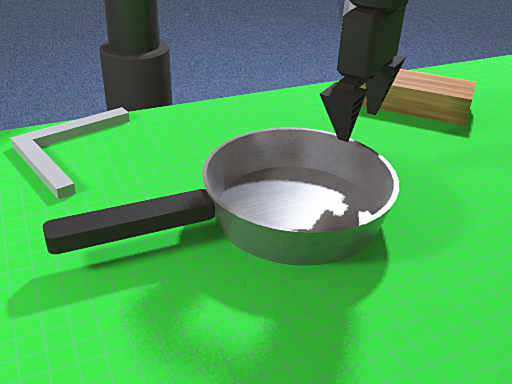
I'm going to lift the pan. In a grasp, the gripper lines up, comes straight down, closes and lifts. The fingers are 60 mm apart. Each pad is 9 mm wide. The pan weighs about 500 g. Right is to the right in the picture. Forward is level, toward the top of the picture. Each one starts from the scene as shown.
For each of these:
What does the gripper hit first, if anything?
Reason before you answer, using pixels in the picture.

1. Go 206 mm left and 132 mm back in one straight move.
Path of the gripper's tip: (358, 126) to (88, 205)
Height above the table: 45 mm to 45 mm
Nothing is in the way.
Answer: Nothing

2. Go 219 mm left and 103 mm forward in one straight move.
Path of the gripper's tip: (358, 126) to (132, 74)
Height above the table: 45 mm to 45 mm
Nothing is in the way.
Answer: Nothing

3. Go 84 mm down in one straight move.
Path of the gripper's tip: (358, 126) to (346, 203)
Height above the table: 45 mm to -38 mm
After 42 mm, a finger hits the pan at (332, 180).
Answer: The pan

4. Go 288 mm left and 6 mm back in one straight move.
Path of the gripper's tip: (358, 126) to (30, 119)
Height above the table: 45 mm to 45 mm
Nothing is in the way.
Answer: Nothing
